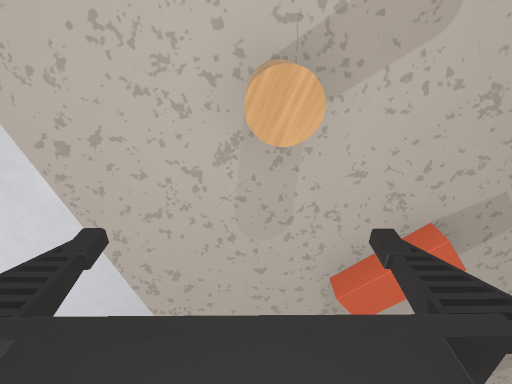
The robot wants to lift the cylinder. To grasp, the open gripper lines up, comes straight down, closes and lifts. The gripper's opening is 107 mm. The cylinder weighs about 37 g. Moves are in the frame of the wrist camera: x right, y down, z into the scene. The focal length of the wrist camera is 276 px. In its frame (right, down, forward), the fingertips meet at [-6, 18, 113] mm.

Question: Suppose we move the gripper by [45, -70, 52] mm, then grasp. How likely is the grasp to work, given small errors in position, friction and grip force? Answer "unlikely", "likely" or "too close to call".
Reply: likely

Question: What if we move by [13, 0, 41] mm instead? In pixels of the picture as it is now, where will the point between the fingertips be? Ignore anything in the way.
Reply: [268, 223]

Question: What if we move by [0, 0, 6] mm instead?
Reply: [241, 233]

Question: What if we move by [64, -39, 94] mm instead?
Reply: [333, 163]

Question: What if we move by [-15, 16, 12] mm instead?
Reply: [207, 266]
